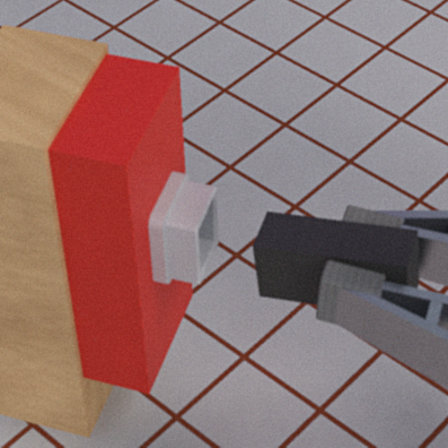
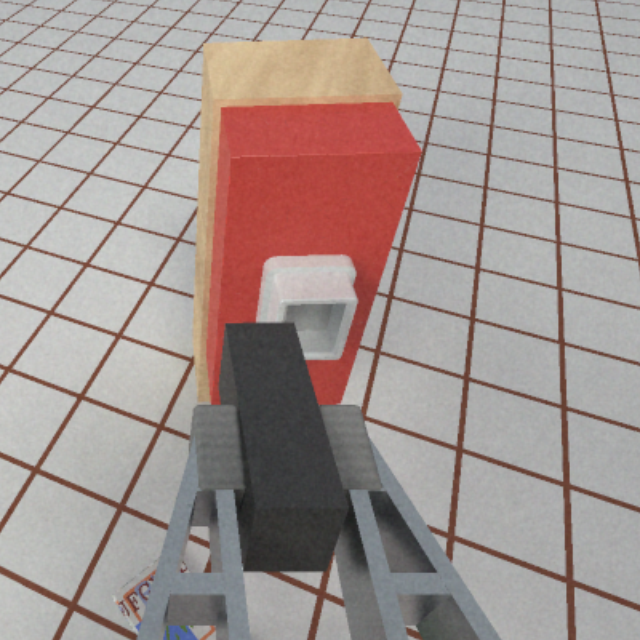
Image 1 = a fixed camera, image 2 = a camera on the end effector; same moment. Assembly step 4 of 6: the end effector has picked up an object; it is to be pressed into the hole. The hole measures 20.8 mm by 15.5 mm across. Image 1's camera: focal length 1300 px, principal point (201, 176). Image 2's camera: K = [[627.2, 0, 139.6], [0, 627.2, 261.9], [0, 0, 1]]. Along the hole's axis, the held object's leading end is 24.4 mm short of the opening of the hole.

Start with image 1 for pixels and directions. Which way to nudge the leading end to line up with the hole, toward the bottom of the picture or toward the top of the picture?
Up
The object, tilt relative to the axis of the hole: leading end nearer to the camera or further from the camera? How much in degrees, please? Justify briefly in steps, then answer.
If it were straight, the object would be seen about 79° from end-on
It's seen about 74° from end-on
Its rear end leans 79 - 74 = 5° nearer to the camera, so its leading end points further from the camera
So: 5° further
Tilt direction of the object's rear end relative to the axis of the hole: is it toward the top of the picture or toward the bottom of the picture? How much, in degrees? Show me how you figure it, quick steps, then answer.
Leading end at (263, 253)
30 mm back along its center line: (364, 267)
If it were straight, that would be at (364, 276)
The difference has a component of 8.1 px toward the top of the picture
At about 3.53 px/mm, that's 8.1 / 3.53 = 2.3 mm
Its rear end leans asin(2.3 / 30) = 4° that way, so its leading end points toward the bottom of the picture
So: 4° up
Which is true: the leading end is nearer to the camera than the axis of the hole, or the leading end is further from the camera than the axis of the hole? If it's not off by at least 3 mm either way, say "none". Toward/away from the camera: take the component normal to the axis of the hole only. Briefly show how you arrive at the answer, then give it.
Image 1: leading end at (263, 253), hole at (208, 236)
Image 2: leading end at (254, 355), hole at (312, 331)
Let g be the gap along the axis, d the offset away from image 1's camera, and s the offset downward in image 1
s ≈ 1.7 mm
In image 1 it looks 16.7 mm out along the axis: 0.97 g + 0.24 d = 16.7
In image 2 it looks -13.6 mm across the axis (right is positive): 0.41 d - 0.91 s = -13.6
Solving: g = 24.5 mm, d = -29.4 mm
So: Nearer
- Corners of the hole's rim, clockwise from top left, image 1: (215, 196), (216, 241), (201, 275), (199, 230)
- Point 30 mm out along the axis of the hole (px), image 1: (299, 255)
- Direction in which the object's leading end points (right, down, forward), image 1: [-0.94, -0.11, 0.32]
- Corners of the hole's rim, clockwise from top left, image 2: (288, 307), (347, 305), (333, 355), (279, 356)
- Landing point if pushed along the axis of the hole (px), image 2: (241, 280)
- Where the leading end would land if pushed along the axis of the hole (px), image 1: (184, 236)
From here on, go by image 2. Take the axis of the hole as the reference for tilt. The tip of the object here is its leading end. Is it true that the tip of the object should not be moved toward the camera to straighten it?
No
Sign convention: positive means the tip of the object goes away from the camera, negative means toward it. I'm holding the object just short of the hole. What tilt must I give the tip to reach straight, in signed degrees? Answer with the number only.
-6
